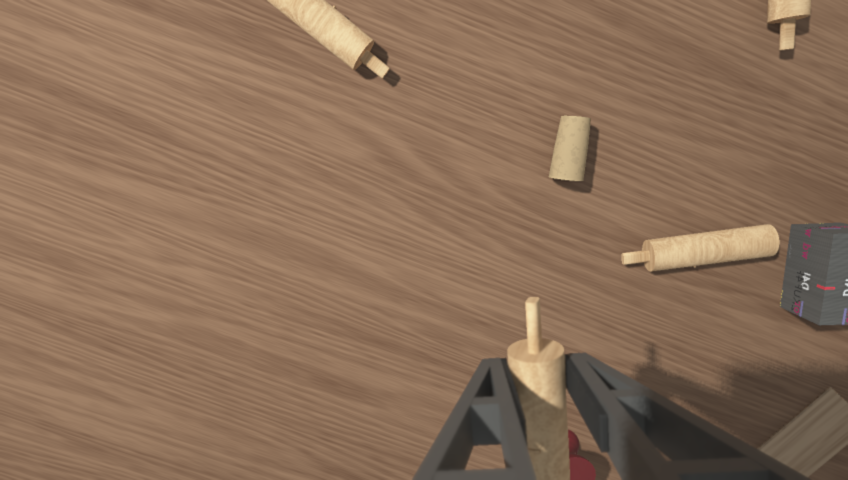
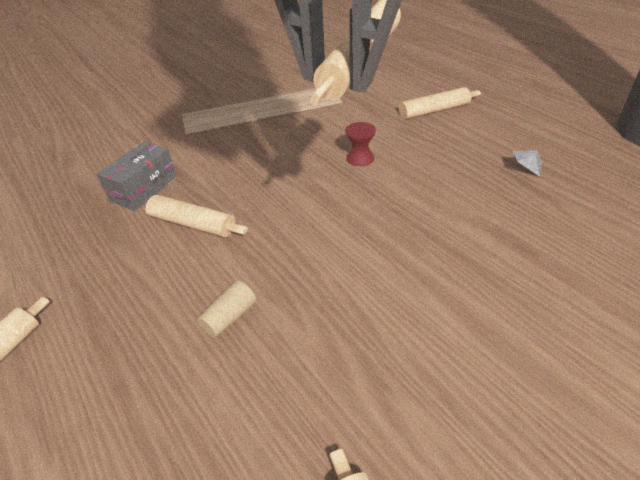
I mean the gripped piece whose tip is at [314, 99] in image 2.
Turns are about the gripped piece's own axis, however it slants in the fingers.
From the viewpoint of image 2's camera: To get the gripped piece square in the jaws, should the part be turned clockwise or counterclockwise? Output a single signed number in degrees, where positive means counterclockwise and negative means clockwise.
21

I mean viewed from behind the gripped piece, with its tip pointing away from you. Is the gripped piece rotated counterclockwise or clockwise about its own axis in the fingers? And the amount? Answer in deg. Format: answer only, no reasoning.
Counterclockwise, 21°

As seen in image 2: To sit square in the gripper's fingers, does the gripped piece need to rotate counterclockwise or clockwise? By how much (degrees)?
Counterclockwise, 21°
